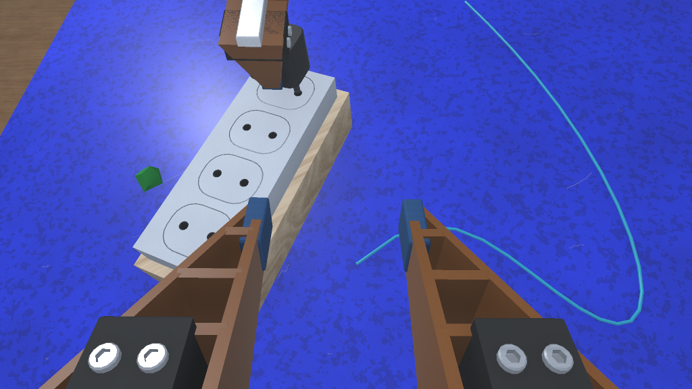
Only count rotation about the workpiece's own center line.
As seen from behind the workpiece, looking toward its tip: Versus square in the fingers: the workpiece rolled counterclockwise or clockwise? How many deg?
Clockwise, 22°
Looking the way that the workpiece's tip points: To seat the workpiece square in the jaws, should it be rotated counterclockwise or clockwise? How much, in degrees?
Counterclockwise, 22°
